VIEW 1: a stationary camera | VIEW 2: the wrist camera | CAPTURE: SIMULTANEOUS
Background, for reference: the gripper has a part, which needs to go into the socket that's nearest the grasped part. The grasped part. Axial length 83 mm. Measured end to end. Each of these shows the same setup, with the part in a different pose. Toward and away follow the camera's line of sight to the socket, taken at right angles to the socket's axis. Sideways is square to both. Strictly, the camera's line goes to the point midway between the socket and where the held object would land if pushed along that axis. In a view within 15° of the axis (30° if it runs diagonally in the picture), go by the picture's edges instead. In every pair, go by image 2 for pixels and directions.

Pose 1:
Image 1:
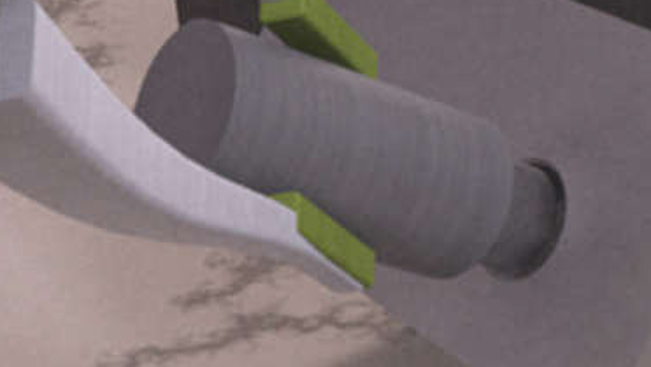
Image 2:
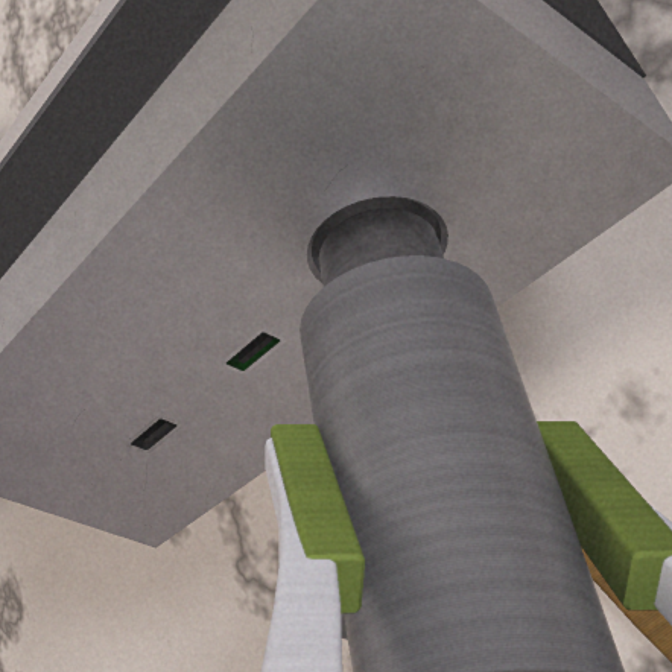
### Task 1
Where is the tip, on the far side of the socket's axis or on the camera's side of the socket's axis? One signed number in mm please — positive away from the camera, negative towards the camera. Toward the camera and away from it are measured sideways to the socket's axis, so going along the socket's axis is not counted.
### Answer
0

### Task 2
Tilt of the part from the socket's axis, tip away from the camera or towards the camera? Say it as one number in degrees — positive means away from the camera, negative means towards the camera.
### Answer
0

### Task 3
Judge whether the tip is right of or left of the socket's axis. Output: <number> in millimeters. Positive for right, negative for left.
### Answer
0

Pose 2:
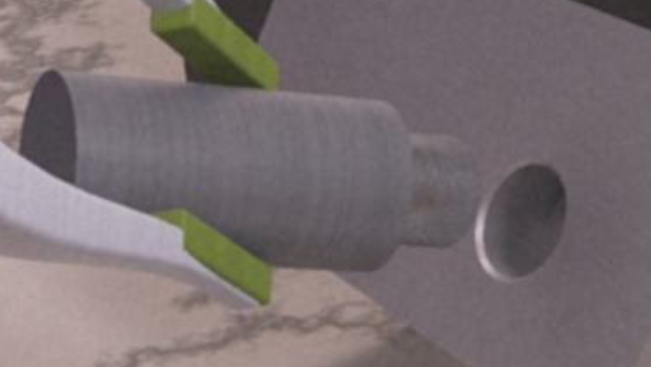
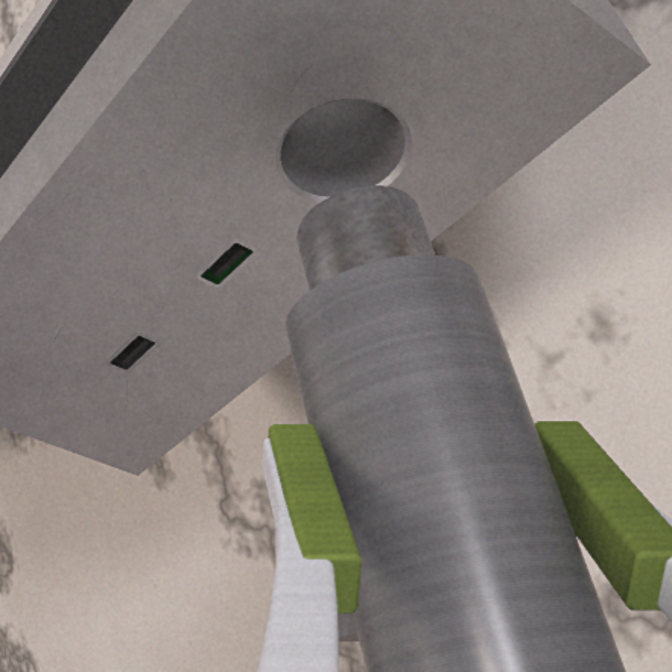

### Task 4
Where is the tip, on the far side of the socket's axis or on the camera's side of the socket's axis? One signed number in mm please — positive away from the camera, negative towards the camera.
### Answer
-1

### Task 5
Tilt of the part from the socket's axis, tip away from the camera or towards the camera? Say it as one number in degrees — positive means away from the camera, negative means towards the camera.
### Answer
-14

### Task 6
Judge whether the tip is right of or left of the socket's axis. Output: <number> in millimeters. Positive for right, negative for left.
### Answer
-1

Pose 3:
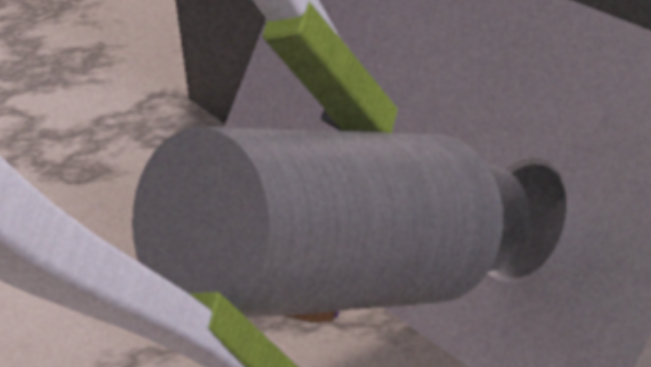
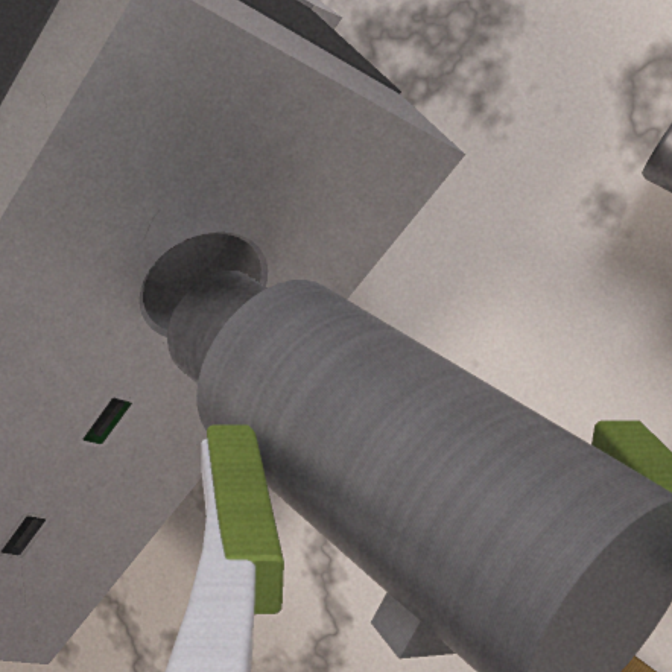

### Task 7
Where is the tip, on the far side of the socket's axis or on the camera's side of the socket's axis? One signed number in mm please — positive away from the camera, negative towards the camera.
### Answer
4

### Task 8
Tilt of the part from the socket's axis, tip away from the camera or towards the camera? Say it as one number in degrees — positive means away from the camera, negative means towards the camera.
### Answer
1

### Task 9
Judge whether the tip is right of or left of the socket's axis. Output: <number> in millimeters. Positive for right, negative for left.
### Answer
-2

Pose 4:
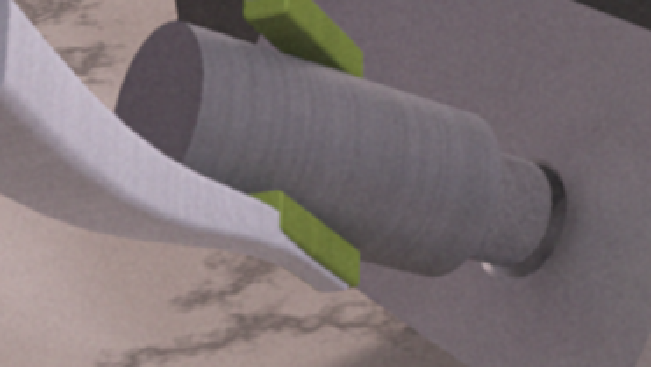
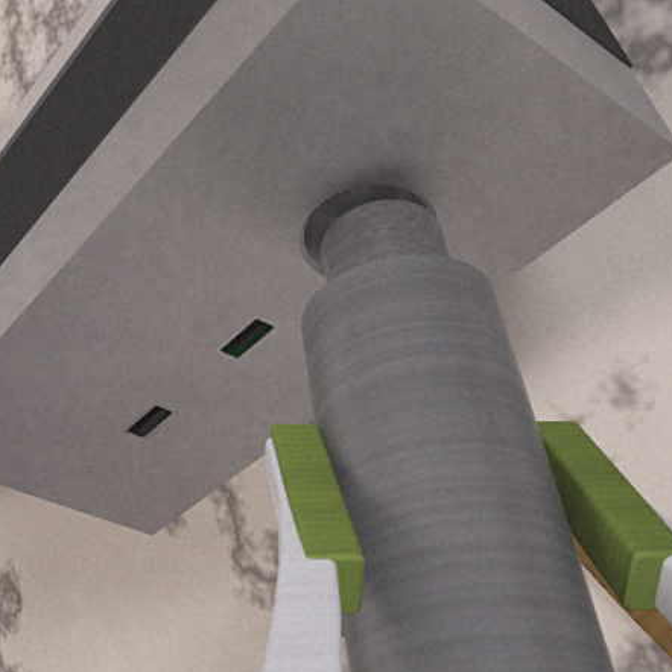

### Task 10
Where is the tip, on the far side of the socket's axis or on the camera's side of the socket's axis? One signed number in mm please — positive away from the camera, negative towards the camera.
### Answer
-3

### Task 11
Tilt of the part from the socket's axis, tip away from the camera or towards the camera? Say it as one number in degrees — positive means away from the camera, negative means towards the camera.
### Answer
-4

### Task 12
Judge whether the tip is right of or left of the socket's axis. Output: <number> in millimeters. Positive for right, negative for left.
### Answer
2
